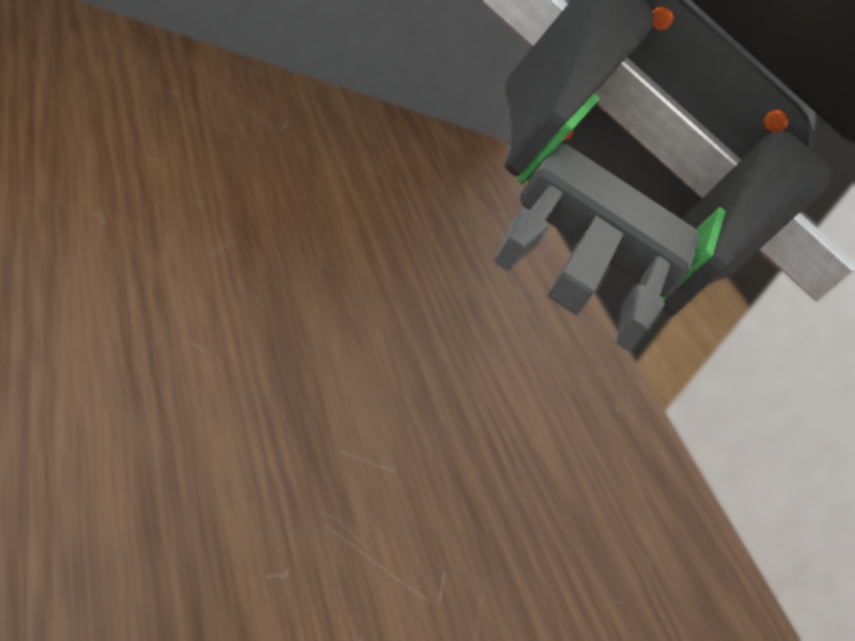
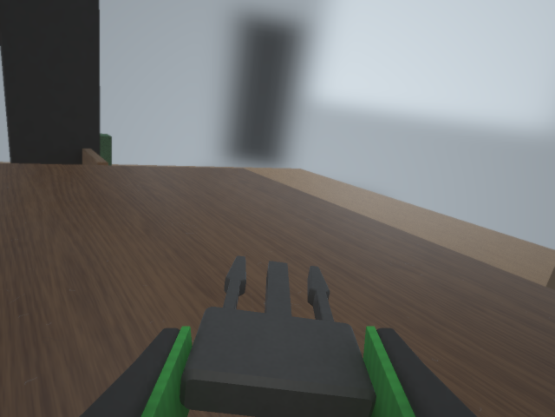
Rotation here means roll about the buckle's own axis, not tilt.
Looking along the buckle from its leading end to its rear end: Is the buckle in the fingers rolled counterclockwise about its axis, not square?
yes

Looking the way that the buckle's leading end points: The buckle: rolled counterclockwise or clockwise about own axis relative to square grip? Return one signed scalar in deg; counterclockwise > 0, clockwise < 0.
-9

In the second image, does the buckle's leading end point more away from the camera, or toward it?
away
